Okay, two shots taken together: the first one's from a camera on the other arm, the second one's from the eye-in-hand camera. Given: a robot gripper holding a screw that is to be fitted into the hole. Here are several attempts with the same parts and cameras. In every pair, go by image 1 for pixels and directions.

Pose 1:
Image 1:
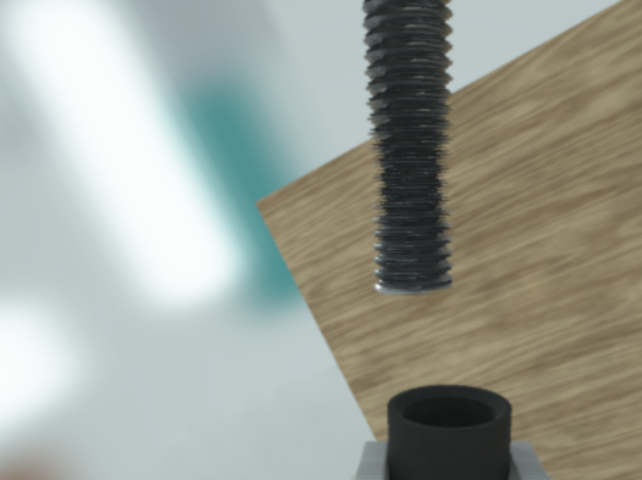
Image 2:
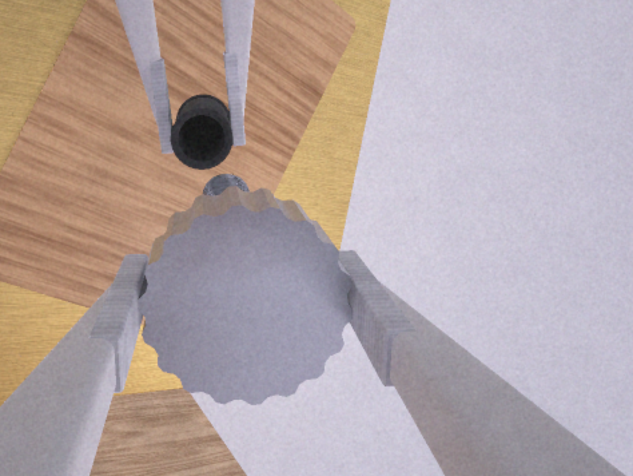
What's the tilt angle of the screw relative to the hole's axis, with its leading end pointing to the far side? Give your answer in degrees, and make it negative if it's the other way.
+1

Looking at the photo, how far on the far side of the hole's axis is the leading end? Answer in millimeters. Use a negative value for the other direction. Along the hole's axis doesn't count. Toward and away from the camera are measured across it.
+20.9
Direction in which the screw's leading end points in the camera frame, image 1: [0.02, 0.96, 0.28]

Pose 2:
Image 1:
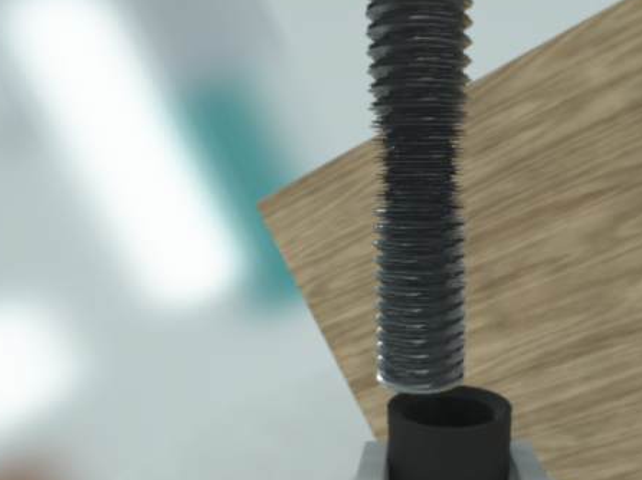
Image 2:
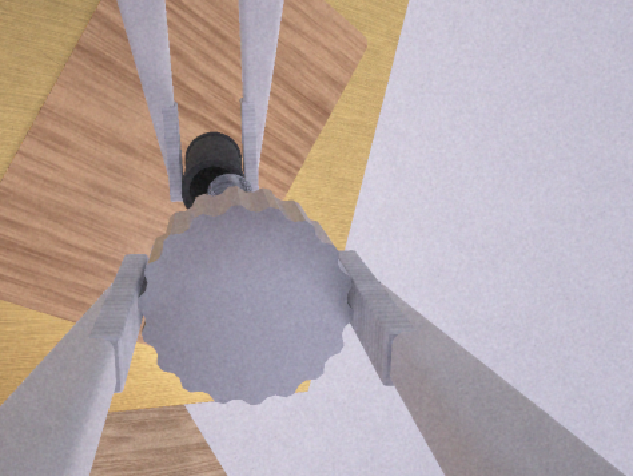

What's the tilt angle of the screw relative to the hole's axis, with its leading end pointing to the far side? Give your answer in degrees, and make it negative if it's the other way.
+2

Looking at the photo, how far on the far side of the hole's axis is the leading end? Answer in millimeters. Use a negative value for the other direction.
+0.6
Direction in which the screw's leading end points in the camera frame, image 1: [0.01, 0.95, 0.31]
